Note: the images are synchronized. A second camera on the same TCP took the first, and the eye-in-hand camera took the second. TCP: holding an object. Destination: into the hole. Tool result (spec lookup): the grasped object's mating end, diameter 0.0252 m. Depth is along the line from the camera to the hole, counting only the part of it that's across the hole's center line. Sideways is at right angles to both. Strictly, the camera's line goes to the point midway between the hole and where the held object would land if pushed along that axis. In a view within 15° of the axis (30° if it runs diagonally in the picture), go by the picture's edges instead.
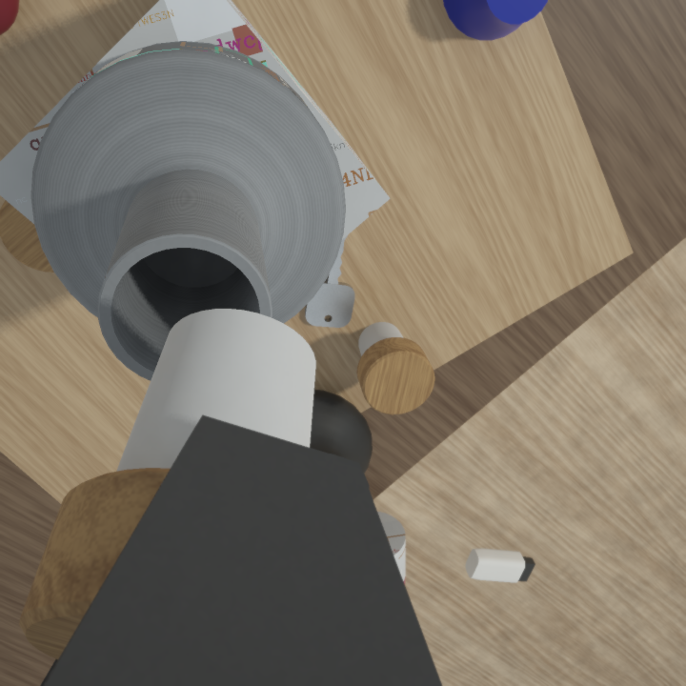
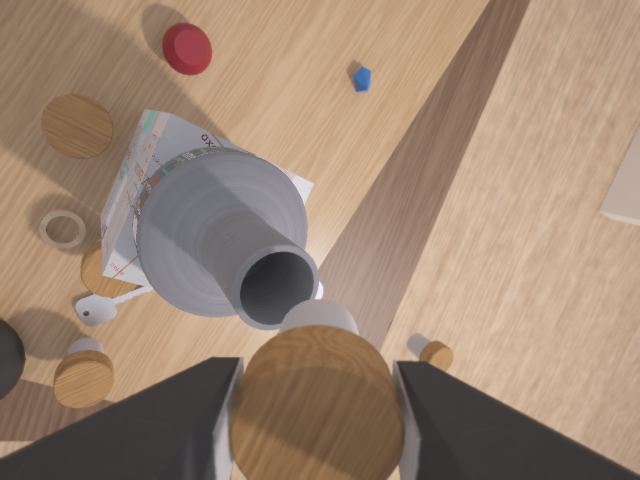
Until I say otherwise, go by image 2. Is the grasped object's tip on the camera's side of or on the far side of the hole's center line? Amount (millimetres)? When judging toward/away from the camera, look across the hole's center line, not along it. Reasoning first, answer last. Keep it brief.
Image 2: tip at [318, 334], hole at [278, 289]
Image 1: tip at [241, 357], hole at [187, 316]
Let g be the gap along the axis, d the offset away from image 2's camera, and s the offset to the right in image 2
s ≈ -0.7 mm
In image 2 it looks 18.1 mm out along the axis: 0.53 g + 0.84 d = 18.1
In image 1 it looks 5.6 mm out along the axis: 0.44 g - 0.37 d - 0.82 s = 5.6
Solving: g = 19.3 mm, d = 9.4 mm
So: 9.4 mm to the far side
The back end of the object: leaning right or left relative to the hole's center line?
Left
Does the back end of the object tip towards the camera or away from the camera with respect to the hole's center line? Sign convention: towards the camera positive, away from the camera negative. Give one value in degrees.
20
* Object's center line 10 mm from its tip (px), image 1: [229, 412]
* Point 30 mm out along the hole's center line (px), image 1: [179, 410]
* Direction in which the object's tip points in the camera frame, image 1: [0.09, -0.79, 0.61]
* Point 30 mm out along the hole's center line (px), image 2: [320, 332]
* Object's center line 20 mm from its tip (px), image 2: [317, 372]
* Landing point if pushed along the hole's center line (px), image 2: [292, 307]
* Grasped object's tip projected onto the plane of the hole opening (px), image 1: [237, 304]
